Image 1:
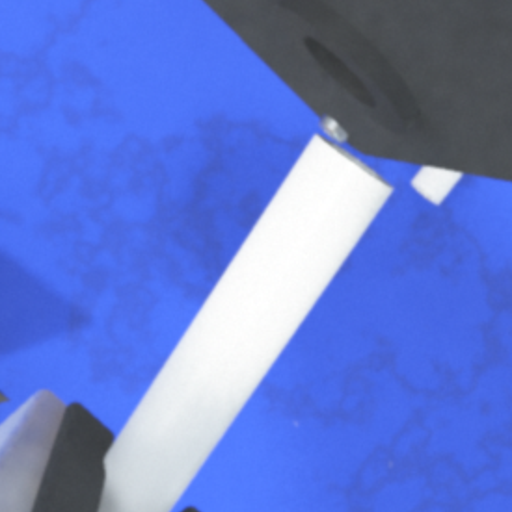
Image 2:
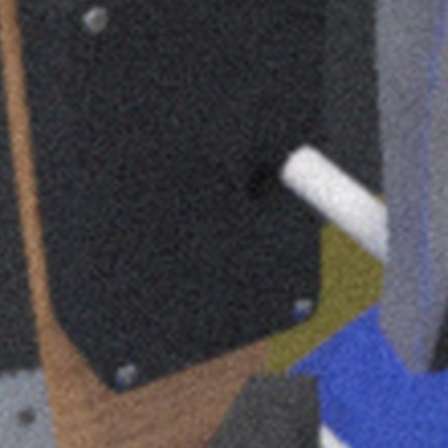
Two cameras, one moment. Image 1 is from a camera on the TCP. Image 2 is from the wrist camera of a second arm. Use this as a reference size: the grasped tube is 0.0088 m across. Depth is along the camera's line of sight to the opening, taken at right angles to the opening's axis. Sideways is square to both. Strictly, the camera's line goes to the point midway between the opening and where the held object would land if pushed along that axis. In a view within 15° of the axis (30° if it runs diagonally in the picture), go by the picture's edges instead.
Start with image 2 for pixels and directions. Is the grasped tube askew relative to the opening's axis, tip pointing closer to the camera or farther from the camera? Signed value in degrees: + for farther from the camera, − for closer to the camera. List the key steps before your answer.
If it were straight, the grasped tube would be seen about 44° from end-on
It's seen about 58° from end-on
Its rear end leans 58 - 44 = 14° farther from the camera, so its tip points closer to the camera
Answer: -14
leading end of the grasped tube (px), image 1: (355, 161)
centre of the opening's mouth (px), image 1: (339, 72)
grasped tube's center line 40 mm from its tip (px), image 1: (134, 488)
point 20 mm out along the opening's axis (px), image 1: (200, 232)
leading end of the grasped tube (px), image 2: (299, 166)
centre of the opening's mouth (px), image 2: (263, 183)
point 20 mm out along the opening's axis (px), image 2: (314, 229)
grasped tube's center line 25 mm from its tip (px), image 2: (382, 233)
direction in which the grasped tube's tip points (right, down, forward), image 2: [-0.71, -0.55, 0.44]
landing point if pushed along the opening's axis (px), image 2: (285, 154)
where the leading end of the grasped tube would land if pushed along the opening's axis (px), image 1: (396, 114)

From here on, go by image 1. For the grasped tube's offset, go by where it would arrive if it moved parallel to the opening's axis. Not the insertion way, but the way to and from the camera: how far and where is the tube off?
4.2 mm too close to the camera

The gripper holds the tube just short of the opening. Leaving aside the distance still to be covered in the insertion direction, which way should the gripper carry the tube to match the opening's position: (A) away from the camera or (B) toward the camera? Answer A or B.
A
